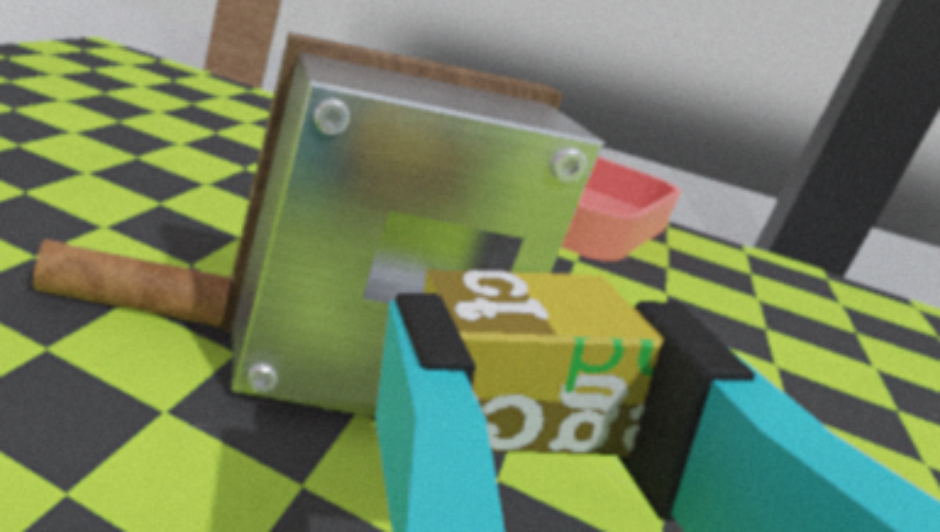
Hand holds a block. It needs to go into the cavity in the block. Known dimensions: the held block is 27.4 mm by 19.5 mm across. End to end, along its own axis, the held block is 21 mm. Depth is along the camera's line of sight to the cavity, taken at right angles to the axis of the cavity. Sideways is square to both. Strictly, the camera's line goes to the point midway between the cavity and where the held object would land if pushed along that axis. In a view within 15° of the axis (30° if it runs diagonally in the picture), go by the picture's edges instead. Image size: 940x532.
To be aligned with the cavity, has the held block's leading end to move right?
no

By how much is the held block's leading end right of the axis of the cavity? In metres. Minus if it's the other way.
0.0044

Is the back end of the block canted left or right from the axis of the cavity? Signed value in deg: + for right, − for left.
0

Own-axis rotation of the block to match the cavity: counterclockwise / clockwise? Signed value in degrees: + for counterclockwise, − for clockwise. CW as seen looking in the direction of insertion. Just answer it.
-10

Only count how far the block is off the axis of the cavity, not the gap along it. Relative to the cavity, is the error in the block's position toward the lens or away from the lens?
Toward the lens

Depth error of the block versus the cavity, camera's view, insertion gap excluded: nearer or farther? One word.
nearer
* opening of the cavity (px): (441, 268)
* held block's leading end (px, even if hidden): (502, 324)
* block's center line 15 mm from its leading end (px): (534, 376)
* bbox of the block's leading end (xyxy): [415, 272, 595, 374]
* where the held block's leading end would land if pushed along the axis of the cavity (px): (450, 240)
